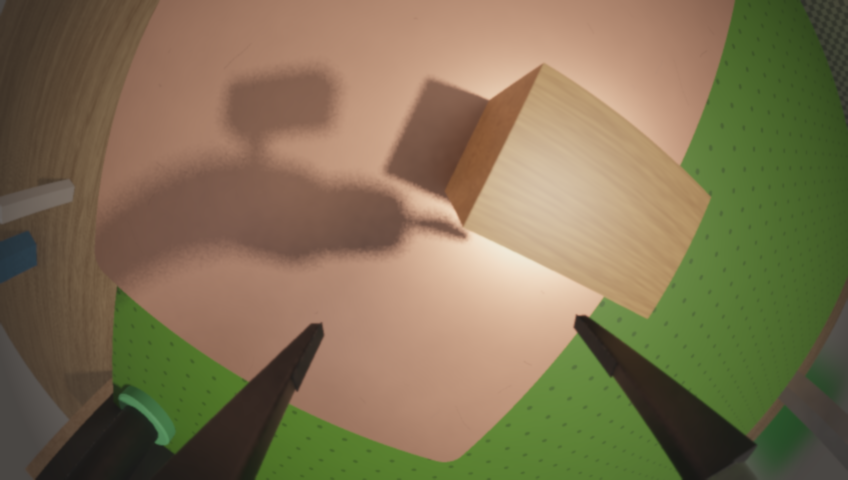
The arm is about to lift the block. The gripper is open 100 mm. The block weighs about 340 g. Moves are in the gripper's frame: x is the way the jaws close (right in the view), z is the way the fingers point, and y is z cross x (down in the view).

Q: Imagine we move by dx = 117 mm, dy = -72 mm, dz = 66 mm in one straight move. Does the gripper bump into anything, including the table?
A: Yes.

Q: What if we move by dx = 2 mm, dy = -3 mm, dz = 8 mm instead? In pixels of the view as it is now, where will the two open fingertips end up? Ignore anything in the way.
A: (331, 312) and (571, 304)

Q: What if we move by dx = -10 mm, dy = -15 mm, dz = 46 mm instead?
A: (325, 254) and (522, 251)

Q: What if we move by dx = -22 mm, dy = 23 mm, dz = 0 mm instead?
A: (286, 369) and (517, 370)

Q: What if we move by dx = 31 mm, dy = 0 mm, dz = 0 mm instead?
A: (401, 330) and (633, 313)

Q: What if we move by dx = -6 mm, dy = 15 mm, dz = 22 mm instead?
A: (328, 331) and (539, 326)

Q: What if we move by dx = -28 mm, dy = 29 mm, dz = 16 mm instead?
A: (288, 358) and (495, 360)

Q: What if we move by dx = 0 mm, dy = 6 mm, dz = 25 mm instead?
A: (340, 312) and (551, 306)
